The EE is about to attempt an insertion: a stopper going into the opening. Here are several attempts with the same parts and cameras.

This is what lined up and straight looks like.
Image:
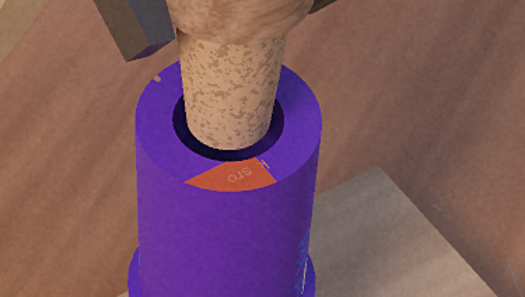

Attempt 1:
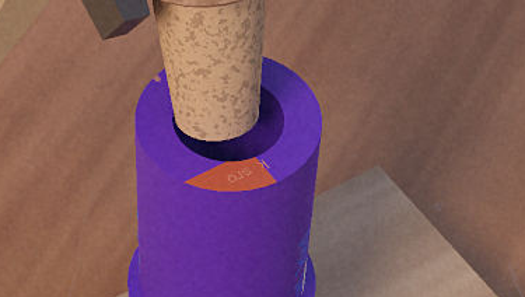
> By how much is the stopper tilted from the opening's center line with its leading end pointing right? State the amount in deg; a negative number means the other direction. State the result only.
4.5
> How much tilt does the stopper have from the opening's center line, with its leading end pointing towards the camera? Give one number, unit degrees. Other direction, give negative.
10.2

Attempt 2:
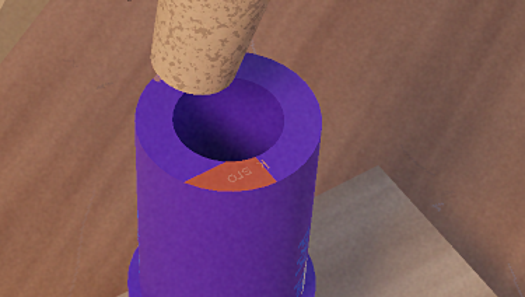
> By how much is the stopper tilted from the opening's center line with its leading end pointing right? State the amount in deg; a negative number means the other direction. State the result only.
-11.0
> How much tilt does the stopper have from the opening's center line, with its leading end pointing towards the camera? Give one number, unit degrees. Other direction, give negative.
1.2

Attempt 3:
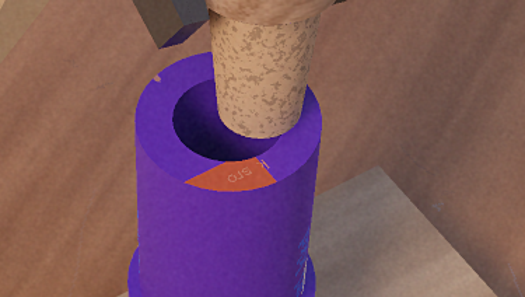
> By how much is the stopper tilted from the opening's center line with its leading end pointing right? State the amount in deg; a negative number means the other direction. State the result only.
0.6
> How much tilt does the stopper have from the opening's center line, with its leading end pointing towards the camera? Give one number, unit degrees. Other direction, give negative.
2.5

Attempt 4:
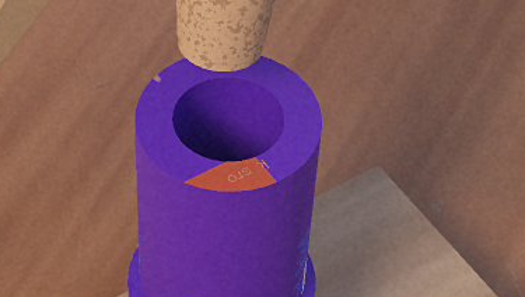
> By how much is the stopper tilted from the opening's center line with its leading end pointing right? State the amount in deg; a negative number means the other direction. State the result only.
-3.1
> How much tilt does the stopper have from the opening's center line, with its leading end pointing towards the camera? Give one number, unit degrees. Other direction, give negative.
5.9
